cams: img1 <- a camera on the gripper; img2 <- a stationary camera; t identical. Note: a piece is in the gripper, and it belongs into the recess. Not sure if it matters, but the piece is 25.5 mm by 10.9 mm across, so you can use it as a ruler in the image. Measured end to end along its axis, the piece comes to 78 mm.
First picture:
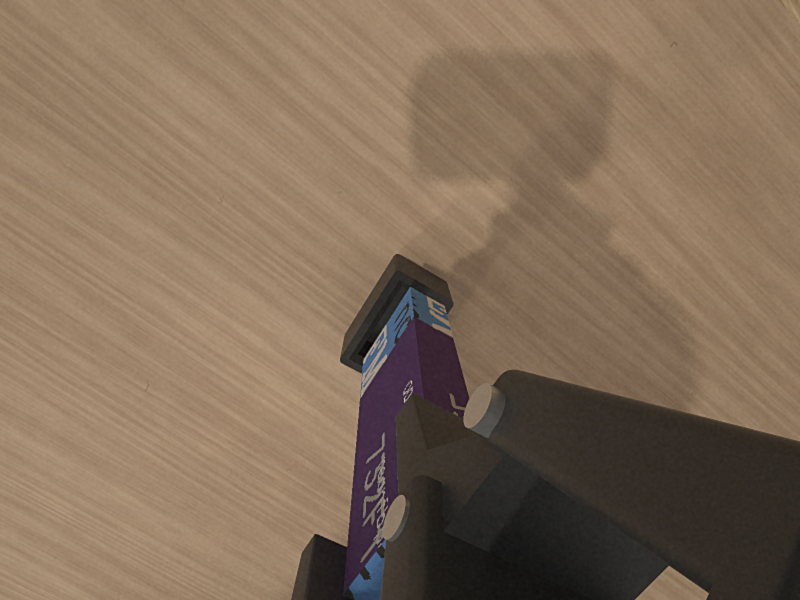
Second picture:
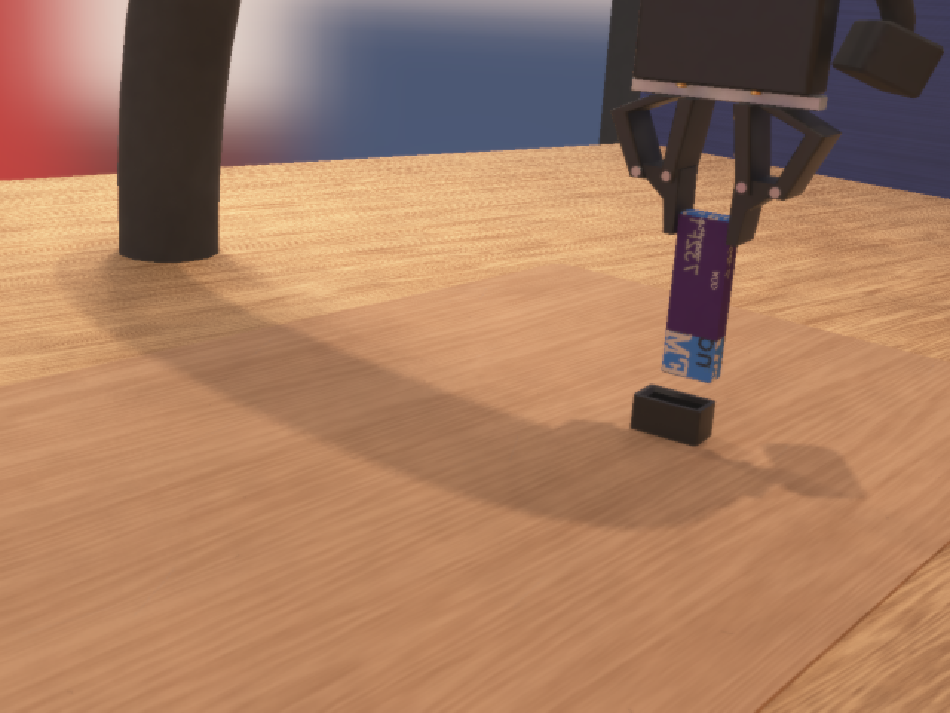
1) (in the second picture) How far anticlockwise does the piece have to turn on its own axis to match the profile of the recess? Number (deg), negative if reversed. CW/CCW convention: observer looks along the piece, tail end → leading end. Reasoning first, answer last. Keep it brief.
Across its leading end, its midline runs from (667,369) to (713,381)
Matched to the recess, that would run from (667,369) to (713,381)
So it's rolled about 0°
Final answer: 0
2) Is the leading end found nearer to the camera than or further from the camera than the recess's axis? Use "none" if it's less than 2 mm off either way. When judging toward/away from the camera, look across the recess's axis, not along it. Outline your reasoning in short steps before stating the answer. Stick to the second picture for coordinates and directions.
The second picture: leading end at (690,375), recess at (674,397)
The first picture: leading end at (403,332), recess at (395,332)
Let g be the gap along the axis, d the offset away from the second picture's camera, and s the offset to the right in the second picture
s ≈ 6.0 mm
In the second picture it looks 11.3 mm out along the axis: 0.94 g + 0.34 d = 11.3
In the first picture it looks 2.1 mm across the axis (right is positive): -0.98 d + 0.18 s = 2.1
Solving: g = 12.4 mm, d = -1.0 mm
Final answer: none
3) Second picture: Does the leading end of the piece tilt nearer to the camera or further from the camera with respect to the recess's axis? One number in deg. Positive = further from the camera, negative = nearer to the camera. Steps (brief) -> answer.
If it were straight, the piece would be seen about 72° from end-on
It's seen about 71° from end-on
Its tail end leans 72 - 71 = 1° nearer to the camera, so its leading end points further from the camera
Final answer: 1
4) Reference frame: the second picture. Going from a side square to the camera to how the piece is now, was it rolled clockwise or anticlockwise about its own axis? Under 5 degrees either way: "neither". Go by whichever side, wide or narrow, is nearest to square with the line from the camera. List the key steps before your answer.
Across its leading end, its midline runs from (667,369) to (713,381)
Square to the camera, that would run from (665,372) to (715,378)
So it's rolled about 21° clockwise
Final answer: clockwise
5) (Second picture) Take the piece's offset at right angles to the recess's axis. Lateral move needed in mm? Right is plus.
-6.0 mm
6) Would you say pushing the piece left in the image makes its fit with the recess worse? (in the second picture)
No
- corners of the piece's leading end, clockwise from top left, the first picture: (411,290), (439,305), (395,371), (367,357)
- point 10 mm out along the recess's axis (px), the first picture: (395,347)
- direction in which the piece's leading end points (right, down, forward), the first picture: [-0.02, -0.36, 0.93]
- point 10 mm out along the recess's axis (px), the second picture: (677,378)
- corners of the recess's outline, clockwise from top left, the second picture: (644,394), (655,387), (704,401), (695,407)
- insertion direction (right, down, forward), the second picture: [-0.06, 0.95, 0.31]
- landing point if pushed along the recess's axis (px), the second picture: (687,399)
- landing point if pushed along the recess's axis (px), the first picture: (402,315)
